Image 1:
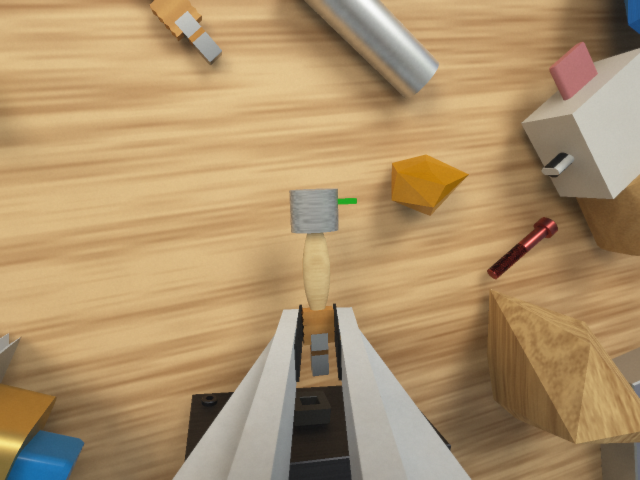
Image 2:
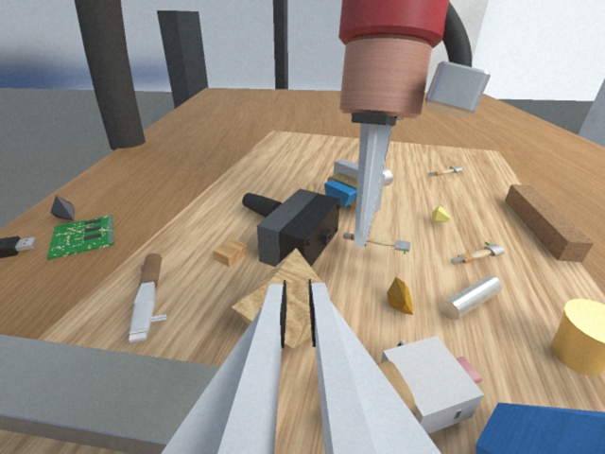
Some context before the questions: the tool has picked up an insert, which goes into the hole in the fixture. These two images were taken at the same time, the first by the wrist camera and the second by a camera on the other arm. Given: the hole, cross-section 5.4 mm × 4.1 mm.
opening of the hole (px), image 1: [309, 400]
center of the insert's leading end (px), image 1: [319, 372]
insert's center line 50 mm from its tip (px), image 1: [314, 200]
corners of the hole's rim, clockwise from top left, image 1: [300, 397], [316, 396], [320, 403], [302, 404]
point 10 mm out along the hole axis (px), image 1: [312, 370]
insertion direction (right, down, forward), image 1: [-0.09, 0.99, 0.13]
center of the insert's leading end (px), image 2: [343, 235]
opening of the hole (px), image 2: [329, 237]
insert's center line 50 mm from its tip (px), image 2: [406, 246]
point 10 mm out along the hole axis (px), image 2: [340, 240]
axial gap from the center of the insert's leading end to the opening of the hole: 12.6 mm
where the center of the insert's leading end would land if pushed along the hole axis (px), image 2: [329, 231]
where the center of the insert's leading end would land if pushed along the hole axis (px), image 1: [316, 412]

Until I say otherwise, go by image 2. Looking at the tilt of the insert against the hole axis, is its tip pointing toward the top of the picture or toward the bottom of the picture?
down

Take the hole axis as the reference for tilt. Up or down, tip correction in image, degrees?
Up 6°

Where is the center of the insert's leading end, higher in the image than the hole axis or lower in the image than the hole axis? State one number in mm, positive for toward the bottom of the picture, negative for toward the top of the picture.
-5.0

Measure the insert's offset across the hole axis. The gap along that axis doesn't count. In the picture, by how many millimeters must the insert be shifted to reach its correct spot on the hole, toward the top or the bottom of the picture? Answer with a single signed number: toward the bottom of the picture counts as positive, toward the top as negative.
+5.0 mm

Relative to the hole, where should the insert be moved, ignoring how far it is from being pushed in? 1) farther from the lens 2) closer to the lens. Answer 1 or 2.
1

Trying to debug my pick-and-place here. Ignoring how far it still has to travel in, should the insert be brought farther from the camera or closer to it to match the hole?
Farther

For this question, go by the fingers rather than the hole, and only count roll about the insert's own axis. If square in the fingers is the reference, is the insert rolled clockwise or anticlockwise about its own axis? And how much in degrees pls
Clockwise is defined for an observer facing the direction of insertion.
anticlockwise, 8 degrees

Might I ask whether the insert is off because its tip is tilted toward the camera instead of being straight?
Yes

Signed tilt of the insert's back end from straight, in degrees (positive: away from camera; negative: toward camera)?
+5°

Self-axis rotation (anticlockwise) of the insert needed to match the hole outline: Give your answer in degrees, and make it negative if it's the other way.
7
